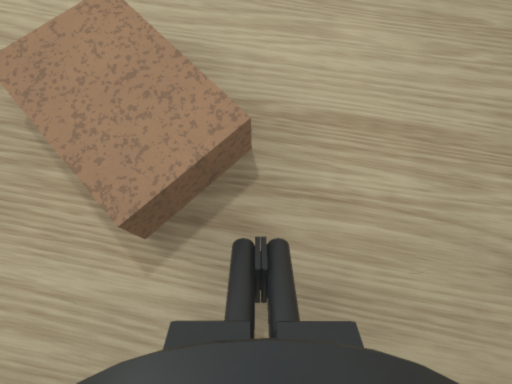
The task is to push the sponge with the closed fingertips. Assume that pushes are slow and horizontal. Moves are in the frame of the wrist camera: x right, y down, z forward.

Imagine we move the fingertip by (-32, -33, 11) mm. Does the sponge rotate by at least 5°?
No

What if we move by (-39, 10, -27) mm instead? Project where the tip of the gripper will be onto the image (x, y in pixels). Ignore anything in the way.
(118, 311)

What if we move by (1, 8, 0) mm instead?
(262, 274)
